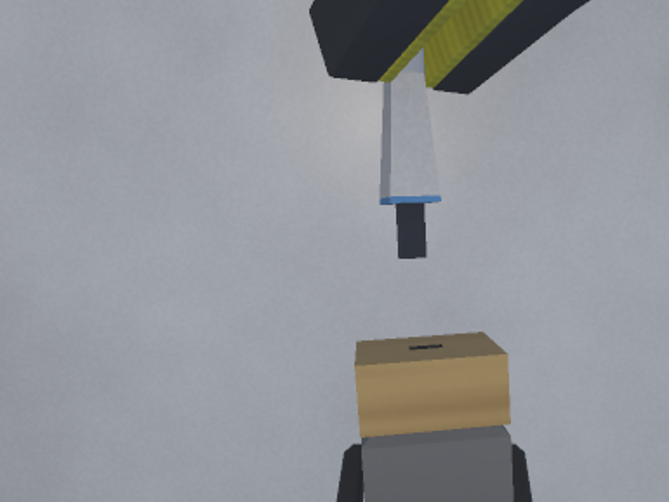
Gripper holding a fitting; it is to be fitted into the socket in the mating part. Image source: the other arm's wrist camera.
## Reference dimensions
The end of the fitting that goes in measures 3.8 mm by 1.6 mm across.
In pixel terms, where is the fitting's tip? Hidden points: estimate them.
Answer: (412, 258)

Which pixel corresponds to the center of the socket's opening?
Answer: (425, 347)

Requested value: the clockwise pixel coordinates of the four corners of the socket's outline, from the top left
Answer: (410, 346), (439, 344), (441, 347), (411, 349)

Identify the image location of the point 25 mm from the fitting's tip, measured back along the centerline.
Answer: (403, 75)

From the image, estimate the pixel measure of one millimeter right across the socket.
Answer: 7.6

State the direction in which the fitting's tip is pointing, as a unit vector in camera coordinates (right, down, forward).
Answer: [0.04, 0.99, 0.16]

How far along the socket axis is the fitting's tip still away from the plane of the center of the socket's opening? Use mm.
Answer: 11.2 mm

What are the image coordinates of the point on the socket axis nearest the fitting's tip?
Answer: (420, 261)

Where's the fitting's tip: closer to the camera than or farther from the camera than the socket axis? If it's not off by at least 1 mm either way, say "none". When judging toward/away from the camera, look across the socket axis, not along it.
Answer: Farther

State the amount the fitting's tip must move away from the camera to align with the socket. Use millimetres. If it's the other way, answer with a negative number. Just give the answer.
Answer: -9.5

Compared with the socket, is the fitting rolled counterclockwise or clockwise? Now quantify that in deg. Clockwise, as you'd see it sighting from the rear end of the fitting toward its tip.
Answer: Hard to tell from this view: somewhere between 5° clockwise and 26° counterclockwise. I'd look again from closer, or from another side.

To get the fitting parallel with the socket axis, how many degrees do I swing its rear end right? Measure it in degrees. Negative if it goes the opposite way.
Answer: -1

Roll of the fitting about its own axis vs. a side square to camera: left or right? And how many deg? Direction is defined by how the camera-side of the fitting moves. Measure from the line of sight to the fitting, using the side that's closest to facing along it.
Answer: Hard to tell from this view: somewhere between 14° right and 45° right. A closer look or another angle would help.

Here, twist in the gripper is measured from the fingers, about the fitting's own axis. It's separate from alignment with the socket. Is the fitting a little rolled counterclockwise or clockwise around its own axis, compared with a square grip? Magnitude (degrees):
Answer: Can't tell exactly from this view: somewhere between 48° clockwise and 17° clockwise. I'd look again from closer, or from another side.
